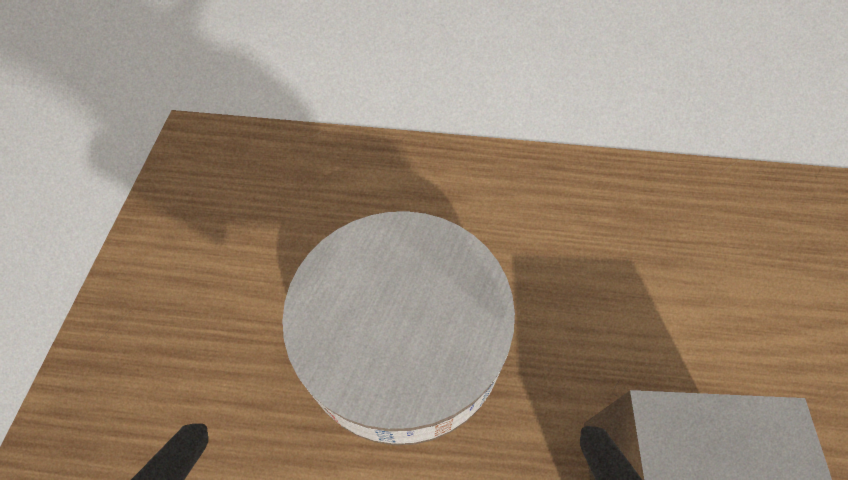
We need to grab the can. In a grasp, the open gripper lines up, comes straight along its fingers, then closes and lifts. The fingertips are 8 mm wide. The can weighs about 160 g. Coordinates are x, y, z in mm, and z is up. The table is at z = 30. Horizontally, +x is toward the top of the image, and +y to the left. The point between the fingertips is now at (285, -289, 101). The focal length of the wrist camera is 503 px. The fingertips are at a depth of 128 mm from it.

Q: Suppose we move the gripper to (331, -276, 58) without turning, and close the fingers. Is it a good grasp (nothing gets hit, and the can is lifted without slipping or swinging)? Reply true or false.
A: false

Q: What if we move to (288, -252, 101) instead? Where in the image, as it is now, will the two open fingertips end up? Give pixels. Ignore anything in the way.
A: (67, 421) and (434, 423)
